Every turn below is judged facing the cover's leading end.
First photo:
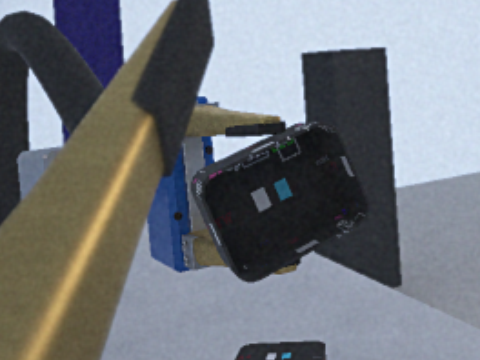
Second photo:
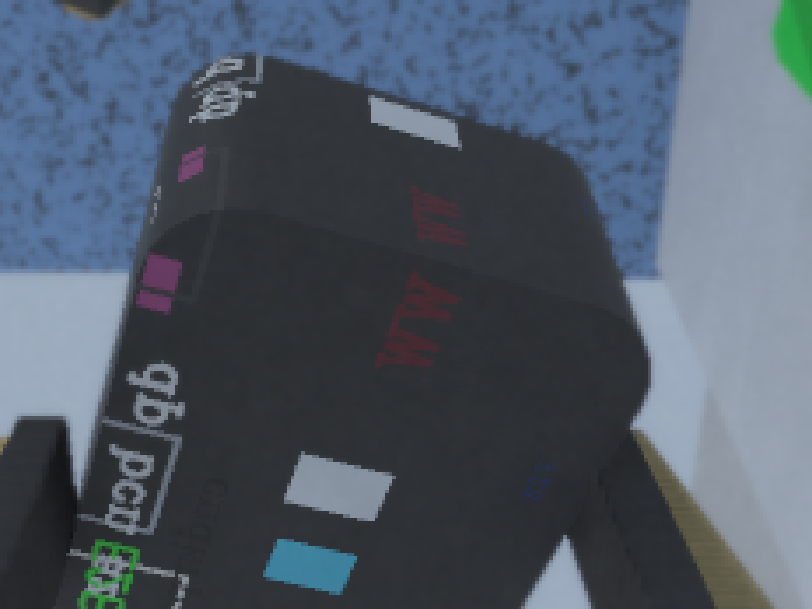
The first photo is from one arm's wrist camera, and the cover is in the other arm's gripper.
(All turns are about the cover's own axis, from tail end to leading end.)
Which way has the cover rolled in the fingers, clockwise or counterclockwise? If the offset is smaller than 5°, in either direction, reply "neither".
counterclockwise
